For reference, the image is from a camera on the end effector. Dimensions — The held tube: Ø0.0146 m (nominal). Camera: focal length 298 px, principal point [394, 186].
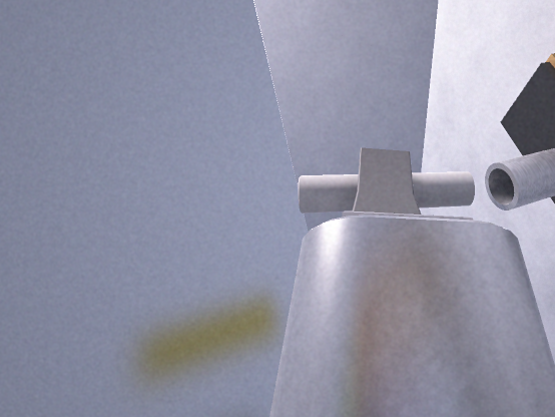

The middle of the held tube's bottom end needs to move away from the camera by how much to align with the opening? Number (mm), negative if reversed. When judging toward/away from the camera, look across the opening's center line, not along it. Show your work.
Tip at [467, 188], opening at [500, 186]
Gap along the axis ≈ 10.5 mm
Pushed straight in, it lands at [487, 183]
Its miss has a component of 11.4 px further from the camera
Scale that way ≈ 1.47 px/mm
Offset = 11.4 / 1.47 = 7.8 mm
Answer: -7.8
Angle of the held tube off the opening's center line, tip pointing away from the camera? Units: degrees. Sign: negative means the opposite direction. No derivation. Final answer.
-7
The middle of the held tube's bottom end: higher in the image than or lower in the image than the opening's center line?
higher
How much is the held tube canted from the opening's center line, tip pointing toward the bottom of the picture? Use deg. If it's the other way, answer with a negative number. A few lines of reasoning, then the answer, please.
Tip at [467, 188]
50 mm back along its center line: [348, 192]
If it were straight, that would be at [354, 219]
The difference has a component of 28.2 px toward the top of the picture
At about 2.6 px/mm, that's 28.2 / 2.6 = 10.8 mm
Its back end leans asin(10.8 / 50) = 12° that way, so its tip points toward the bottom of the picture
Answer: 12
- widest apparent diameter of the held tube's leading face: 34 px
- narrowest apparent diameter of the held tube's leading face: 14 px
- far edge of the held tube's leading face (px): [460, 191]
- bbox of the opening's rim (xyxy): [488, 168, 514, 204]
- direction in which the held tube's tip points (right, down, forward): [0.98, -0.03, 0.18]
